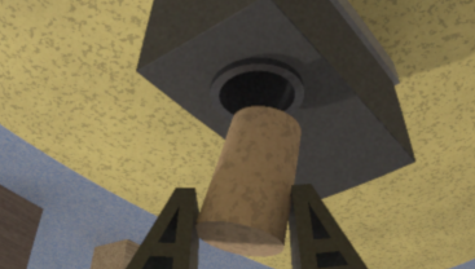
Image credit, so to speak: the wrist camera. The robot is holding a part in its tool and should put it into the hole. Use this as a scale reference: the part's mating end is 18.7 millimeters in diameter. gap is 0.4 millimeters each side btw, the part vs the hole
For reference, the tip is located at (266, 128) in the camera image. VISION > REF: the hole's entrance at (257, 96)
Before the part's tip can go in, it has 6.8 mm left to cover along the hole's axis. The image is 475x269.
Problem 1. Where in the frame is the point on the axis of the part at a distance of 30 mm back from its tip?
(239, 236)
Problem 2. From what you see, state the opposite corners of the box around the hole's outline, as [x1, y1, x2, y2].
[218, 70, 295, 119]
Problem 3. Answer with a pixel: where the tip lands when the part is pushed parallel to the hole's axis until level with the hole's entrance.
(265, 107)
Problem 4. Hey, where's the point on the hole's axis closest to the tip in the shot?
(257, 117)
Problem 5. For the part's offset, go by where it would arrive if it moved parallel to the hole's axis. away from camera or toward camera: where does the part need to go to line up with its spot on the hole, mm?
toward camera, 4.4 mm
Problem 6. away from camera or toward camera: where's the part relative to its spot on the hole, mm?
away from camera, 4.4 mm
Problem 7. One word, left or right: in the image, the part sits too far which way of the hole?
right
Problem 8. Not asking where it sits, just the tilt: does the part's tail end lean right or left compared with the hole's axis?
left
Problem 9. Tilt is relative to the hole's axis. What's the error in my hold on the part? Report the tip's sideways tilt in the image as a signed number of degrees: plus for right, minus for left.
12.4°
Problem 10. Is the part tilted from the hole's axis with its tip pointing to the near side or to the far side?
near side
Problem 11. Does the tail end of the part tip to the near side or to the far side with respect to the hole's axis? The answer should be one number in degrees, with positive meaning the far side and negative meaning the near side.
1.6
